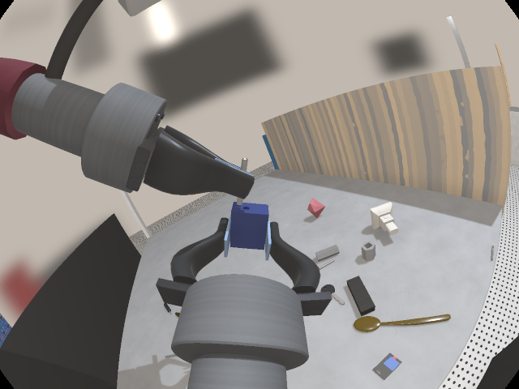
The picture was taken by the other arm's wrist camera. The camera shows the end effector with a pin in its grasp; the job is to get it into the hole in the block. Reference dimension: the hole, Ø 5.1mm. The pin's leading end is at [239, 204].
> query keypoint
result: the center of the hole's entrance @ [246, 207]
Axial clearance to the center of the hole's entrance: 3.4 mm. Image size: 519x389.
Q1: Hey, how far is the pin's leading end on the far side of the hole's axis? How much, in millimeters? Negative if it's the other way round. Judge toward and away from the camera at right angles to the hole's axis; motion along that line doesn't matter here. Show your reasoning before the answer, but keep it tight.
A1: Tip at [239, 204], hole at [246, 207]
Gap along the axis ≈ 3.4 mm
Pushed straight in, it lands at [239, 208]
Its miss has a component of 1.2 px toward the camera
Scale that way ≈ 0.6 px/mm
Offset = 1.2 / 0.6 = 2.0 mm
Final answer: -2.0
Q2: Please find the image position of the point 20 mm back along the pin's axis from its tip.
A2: [242, 179]
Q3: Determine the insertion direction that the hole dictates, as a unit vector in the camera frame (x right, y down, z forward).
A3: [-0.09, 0.91, 0.40]
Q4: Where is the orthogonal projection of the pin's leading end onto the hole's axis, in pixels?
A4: [246, 203]
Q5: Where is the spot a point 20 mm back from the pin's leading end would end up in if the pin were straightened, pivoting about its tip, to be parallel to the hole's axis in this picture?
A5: [240, 180]
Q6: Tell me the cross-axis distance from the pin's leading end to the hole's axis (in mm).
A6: 5.8
